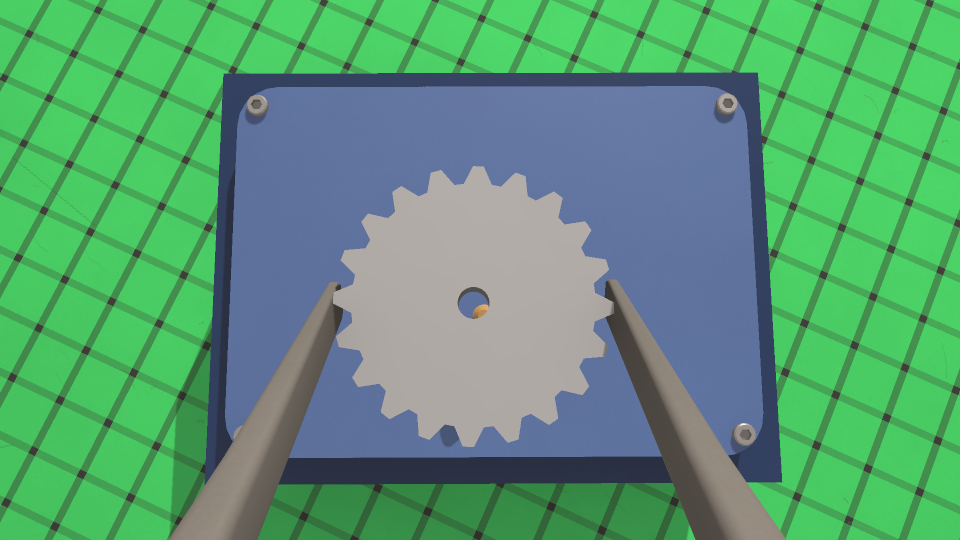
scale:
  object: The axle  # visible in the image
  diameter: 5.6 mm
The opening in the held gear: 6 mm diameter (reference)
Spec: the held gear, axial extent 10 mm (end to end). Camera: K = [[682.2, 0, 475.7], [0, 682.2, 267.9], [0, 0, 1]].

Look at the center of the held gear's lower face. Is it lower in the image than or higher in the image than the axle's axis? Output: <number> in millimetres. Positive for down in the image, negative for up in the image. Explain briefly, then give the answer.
Leading end at [473, 306], axle at [484, 315]
Gap along the axis ≈ 21.8 mm
Pushed straight on, it lands at [473, 313]
Its miss has a component of 2.6 px up in the image
Scale that way ≈ 4.28 px/mm
Offset = 2.6 / 4.28 = 0.6 mm
Final answer: -0.6
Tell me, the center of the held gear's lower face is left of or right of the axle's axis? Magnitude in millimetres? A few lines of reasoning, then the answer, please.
Leading end at [473, 306], axle at [484, 315]
Gap along the axis ≈ 21.8 mm
Pushed straight on, it lands at [473, 313]
Its miss has a component of 10.6 px left
Scale that way ≈ 4.27 px/mm
Offset = 10.6 / 4.27 = 2.5 mm
Final answer: 2.5 mm left
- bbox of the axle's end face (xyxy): [478, 309, 490, 322]
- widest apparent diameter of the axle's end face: 13 px
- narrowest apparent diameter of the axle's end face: 12 px
